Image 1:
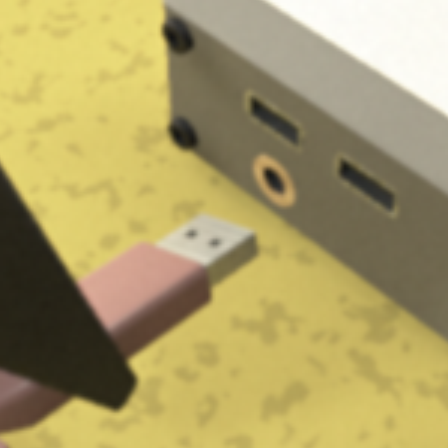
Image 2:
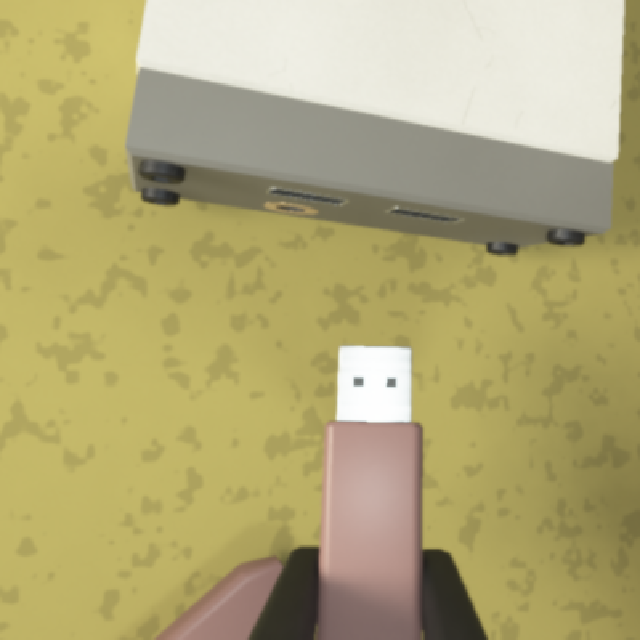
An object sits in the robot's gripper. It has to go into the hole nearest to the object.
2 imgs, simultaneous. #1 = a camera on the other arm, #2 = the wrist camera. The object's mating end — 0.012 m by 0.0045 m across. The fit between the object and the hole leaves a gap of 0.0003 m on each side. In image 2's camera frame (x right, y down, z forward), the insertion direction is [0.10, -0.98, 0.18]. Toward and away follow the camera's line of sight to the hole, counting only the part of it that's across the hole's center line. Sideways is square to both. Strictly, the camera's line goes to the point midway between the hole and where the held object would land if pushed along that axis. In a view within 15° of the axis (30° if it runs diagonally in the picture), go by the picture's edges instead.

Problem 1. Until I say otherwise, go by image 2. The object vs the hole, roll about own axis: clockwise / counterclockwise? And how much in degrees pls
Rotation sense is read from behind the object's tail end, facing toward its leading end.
counterclockwise, 18 degrees

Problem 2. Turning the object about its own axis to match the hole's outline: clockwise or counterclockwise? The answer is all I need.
clockwise

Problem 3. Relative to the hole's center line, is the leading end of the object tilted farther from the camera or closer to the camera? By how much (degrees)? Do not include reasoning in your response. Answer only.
farther, 5 degrees

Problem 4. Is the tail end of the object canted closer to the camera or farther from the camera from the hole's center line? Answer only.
closer

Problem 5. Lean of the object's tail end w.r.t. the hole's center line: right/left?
right

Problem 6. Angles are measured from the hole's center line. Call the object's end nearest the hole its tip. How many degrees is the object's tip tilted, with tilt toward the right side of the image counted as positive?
-5°

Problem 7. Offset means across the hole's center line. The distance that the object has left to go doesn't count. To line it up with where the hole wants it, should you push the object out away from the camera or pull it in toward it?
Push out

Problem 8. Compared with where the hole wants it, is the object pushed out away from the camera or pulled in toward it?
Pulled in

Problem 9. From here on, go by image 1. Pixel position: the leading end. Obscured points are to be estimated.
[231, 233]

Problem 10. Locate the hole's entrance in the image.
[366, 184]

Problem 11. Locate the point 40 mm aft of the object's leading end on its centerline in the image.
[31, 367]

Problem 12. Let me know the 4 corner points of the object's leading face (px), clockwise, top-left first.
[202, 212], [256, 230], [260, 255], [207, 236]

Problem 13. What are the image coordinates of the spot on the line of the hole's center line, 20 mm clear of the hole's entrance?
[280, 249]

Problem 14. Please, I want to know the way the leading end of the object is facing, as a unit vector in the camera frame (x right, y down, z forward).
[0.65, -0.38, 0.66]

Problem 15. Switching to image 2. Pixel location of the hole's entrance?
[424, 215]

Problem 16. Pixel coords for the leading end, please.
[375, 347]

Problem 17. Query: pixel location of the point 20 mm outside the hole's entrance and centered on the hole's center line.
[414, 328]

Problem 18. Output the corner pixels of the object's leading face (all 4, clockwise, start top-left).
[339, 345], [412, 347], [410, 349], [340, 347]

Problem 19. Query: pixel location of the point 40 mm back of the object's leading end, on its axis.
[369, 614]

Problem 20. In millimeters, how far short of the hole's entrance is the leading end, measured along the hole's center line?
23.9 mm

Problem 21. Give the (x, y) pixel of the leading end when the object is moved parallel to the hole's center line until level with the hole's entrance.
[390, 208]

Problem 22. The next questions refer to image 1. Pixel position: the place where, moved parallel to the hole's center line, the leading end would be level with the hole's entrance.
[335, 158]
